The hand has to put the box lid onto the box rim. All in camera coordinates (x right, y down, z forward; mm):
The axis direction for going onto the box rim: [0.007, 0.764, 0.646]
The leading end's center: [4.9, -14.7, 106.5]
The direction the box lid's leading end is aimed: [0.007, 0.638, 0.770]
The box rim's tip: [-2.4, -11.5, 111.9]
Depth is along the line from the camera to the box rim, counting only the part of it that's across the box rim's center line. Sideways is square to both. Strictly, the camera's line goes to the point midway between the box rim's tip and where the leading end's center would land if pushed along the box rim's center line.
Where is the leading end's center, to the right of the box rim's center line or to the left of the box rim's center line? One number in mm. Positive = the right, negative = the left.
7.3

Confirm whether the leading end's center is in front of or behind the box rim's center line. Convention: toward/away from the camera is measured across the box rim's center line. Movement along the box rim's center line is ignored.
in front

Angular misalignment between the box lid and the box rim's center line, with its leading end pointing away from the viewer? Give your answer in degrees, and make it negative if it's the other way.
10
